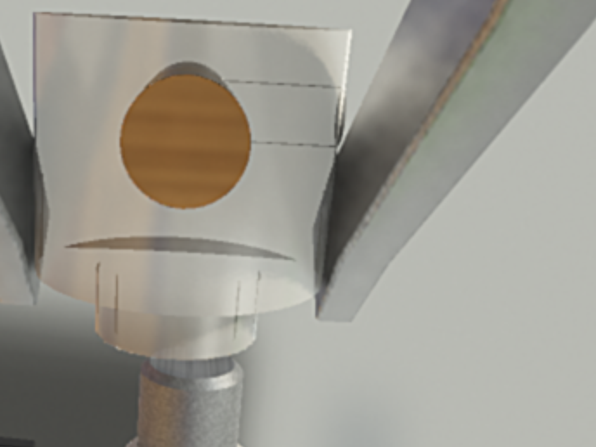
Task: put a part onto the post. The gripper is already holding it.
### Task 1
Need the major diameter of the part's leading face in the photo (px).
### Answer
160
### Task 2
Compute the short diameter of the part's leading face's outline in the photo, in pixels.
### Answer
54
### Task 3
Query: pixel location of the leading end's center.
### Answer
x=175, y=330
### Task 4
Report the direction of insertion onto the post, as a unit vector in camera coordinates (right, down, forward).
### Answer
[-0.05, 0.93, 0.35]
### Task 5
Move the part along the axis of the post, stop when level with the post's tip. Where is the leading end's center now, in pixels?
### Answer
x=172, y=379
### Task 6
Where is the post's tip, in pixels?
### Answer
x=192, y=361
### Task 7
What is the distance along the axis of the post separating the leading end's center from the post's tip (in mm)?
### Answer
11.3
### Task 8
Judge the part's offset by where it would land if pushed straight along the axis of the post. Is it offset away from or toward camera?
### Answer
Toward
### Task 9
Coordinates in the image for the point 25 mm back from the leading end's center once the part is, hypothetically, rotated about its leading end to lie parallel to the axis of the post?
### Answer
x=181, y=213
